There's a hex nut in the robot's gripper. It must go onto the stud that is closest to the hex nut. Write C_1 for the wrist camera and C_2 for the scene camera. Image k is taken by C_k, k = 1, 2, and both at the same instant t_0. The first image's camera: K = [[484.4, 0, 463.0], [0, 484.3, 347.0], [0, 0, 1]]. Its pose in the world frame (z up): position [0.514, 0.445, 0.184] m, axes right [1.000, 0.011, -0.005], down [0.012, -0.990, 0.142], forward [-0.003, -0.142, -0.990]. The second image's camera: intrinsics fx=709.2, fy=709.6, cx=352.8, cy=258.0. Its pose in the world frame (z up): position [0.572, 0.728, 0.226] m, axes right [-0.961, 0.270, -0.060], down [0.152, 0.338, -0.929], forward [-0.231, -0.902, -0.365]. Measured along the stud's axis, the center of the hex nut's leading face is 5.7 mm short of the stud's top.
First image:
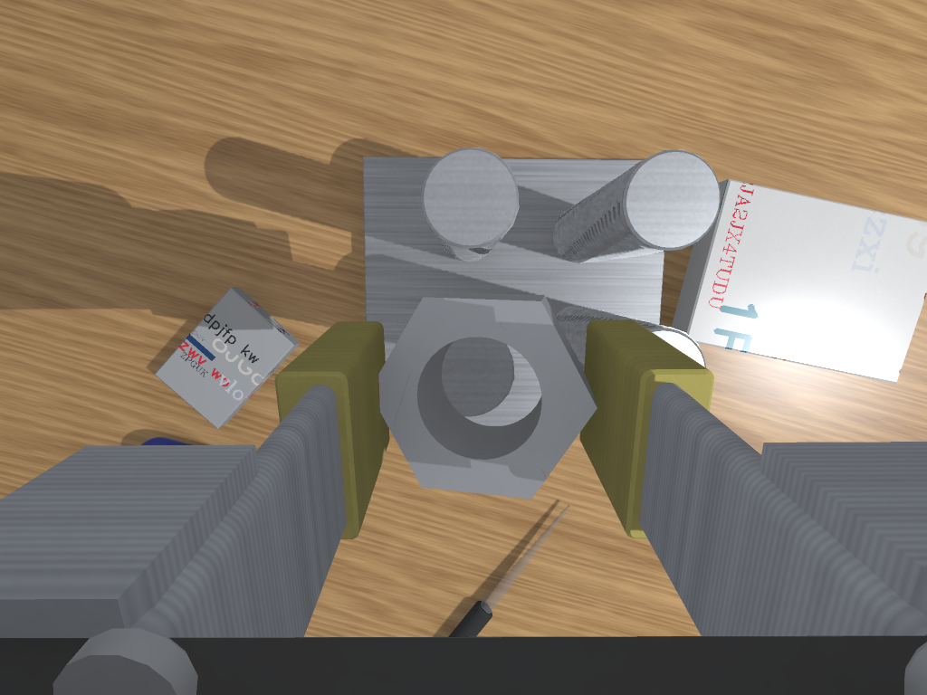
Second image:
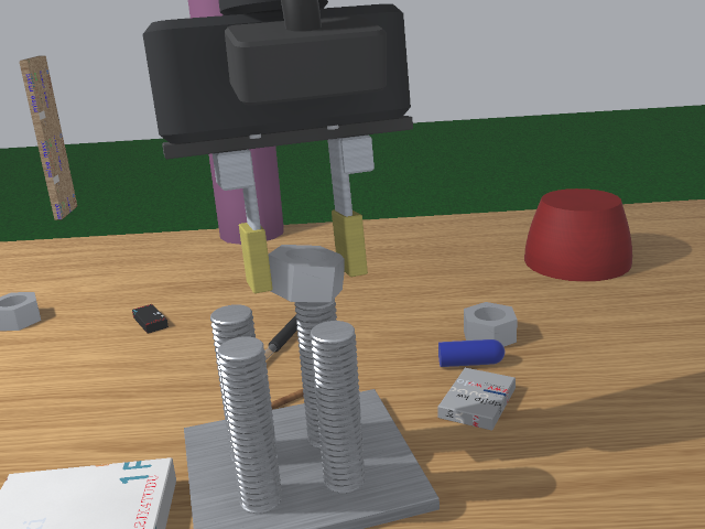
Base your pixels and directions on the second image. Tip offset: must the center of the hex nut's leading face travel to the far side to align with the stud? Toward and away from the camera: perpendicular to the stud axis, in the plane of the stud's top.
yes

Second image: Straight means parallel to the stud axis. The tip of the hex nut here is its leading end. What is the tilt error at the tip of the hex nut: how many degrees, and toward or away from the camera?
3° toward the camera

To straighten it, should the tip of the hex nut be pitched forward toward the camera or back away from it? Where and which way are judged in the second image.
The tip should be pitched back away from the camera.

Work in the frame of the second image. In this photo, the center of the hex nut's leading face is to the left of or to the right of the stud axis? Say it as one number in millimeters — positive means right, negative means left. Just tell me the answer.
-4.6

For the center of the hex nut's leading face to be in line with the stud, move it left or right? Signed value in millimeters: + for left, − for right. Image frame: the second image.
-4.6

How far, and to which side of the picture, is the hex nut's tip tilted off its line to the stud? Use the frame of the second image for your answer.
10° to the left

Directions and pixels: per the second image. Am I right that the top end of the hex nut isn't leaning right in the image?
No

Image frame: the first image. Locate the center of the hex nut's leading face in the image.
(492, 376)

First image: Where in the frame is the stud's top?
(467, 372)

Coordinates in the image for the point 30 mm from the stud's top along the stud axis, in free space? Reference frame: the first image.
(468, 412)

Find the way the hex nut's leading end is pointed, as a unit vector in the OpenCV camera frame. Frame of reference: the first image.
[0.19, -0.16, 0.97]

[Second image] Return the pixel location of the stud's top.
(314, 298)

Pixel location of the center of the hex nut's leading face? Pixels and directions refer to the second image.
(304, 289)

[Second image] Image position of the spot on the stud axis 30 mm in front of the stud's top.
(309, 239)

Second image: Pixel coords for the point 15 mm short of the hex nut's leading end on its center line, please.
(307, 259)

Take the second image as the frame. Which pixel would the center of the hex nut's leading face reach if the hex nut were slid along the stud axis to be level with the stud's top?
(305, 300)

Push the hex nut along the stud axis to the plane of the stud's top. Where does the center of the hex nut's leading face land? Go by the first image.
(490, 370)
